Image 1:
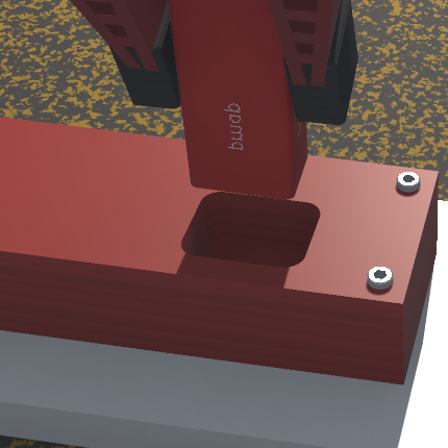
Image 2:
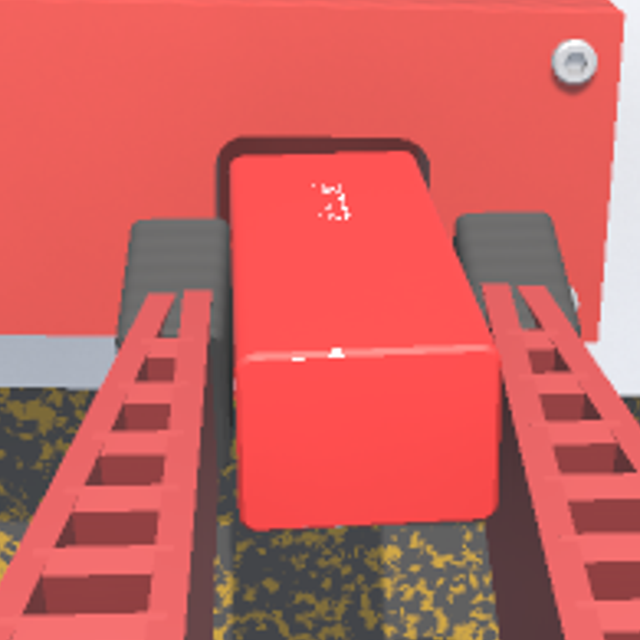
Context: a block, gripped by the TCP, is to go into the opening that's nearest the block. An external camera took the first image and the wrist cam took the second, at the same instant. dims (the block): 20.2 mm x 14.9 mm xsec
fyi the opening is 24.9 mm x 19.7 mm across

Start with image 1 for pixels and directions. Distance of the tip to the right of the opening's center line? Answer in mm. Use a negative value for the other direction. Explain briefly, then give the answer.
Tip at [250, 170], opening at [251, 228]
Gap along the axis ≈ 11.7 mm
Pushed straight in, it lands at [256, 215]
Its miss has a component of 6.1 px to the right
Scale that way ≈ 5.05 px/mm
Offset = 6.1 / 5.05 = 1.2 mm
Final answer: +1.2

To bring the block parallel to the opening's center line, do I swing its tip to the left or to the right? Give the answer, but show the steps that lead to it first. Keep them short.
Tip at [250, 170]
30 mm back along its center line: [240, 39]
If it were straight, that would be at [233, 37]
The difference has a component of 7.0 px to the right
At about 5.74 px/mm, that's 7.0 / 5.74 = 1.2 mm
Its tail end leans asin(1.2 / 30) = 2° that way, so its tip points to the left
Final answer: right

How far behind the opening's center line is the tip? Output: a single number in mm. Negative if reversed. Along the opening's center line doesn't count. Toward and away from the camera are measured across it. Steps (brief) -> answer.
Image 1: tip at [250, 170], opening at [251, 228]
Image 2: tip at [323, 218], opening at [321, 217]
Let g be the gap along the axis, d the offset away from image 1's camera, and s the offset to the right in image 1
s ≈ 1.2 mm
In image 1 it looks 11.2 mm out along the axis: 0.75 g + 0.66 d = 11.2
In image 2 it looks 0.1 mm out along the axis: 0.33 g - 0.91 d - 0.25 s = 0.1
Solving: g = 11.6 mm, d = 3.8 mm
Final answer: +3.8

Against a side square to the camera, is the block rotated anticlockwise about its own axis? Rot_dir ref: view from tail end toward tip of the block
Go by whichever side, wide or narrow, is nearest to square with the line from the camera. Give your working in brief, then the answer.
Across its tip, its midline runs from [199, 163] to [301, 177]
Square to the camera, that would run from [197, 173] to [302, 167]
So it's rolled about 16° clockwise
Final answer: no

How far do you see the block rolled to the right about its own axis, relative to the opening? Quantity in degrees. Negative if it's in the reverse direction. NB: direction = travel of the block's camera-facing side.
+2

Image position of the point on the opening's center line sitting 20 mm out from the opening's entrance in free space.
[241, 148]

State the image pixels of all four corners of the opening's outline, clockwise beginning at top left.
[206, 189], [324, 204], [300, 269], [175, 253]

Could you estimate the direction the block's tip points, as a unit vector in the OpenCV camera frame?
[-0.09, 0.69, 0.72]

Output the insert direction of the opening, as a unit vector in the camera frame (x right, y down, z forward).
[-0.05, 0.70, 0.72]

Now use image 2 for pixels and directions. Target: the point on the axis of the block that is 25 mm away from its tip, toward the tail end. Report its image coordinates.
[341, 307]

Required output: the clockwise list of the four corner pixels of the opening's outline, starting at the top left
[215, 134], [431, 138], [424, 298], [214, 294]

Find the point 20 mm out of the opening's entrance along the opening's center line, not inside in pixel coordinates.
[326, 280]

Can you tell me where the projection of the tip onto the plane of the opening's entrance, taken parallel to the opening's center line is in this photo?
[320, 185]

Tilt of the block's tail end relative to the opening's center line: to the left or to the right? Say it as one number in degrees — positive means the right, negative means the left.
+3
